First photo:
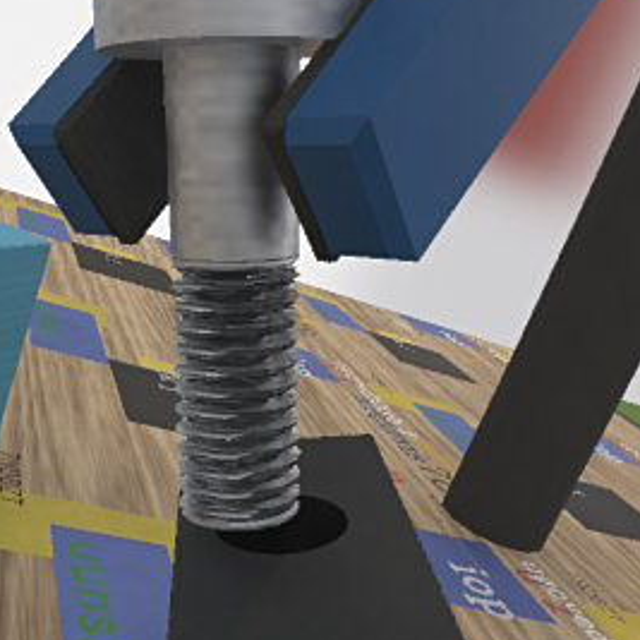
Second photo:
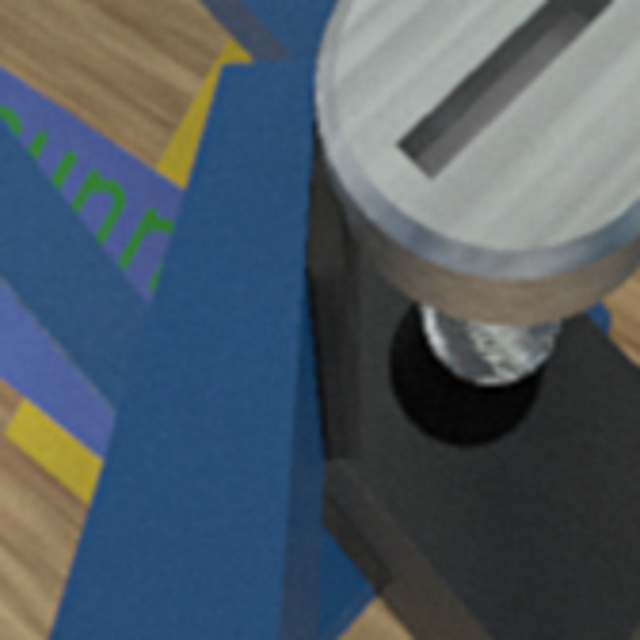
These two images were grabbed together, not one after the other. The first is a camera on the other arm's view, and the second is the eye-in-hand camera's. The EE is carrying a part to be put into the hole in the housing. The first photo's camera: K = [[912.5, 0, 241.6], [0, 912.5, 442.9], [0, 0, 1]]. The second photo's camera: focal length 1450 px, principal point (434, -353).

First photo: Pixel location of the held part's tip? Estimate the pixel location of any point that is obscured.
(239, 509)
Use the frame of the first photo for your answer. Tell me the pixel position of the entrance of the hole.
(280, 522)
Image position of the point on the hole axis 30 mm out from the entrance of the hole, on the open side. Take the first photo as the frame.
(268, 217)
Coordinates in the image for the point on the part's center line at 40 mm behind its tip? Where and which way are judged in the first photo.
(232, 72)
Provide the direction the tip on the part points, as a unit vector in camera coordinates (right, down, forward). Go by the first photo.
[0.02, 0.95, 0.31]
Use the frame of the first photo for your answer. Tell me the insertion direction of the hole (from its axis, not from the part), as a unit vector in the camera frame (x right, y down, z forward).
[0.05, 0.93, 0.37]
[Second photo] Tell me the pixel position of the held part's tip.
(490, 311)
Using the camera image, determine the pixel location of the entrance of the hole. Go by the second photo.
(465, 362)
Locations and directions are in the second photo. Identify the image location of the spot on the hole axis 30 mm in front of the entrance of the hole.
(463, 230)
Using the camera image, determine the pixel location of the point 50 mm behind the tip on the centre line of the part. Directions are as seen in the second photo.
(507, 88)
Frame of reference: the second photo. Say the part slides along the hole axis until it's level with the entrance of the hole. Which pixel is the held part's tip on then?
(490, 319)
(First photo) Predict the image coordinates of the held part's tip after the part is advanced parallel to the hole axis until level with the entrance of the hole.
(240, 528)
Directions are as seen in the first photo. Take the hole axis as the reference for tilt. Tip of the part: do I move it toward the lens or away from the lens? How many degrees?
Away from the lens, 3°
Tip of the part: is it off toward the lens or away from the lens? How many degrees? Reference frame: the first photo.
Toward the lens, 3°
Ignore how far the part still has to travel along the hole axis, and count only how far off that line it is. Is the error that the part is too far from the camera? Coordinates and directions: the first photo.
No
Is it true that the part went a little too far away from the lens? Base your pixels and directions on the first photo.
No
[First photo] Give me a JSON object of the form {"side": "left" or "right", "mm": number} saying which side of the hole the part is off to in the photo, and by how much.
{"side": "left", "mm": 4.0}
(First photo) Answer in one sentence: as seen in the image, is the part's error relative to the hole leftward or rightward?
Its error is leftward.
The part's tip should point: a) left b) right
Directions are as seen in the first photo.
b
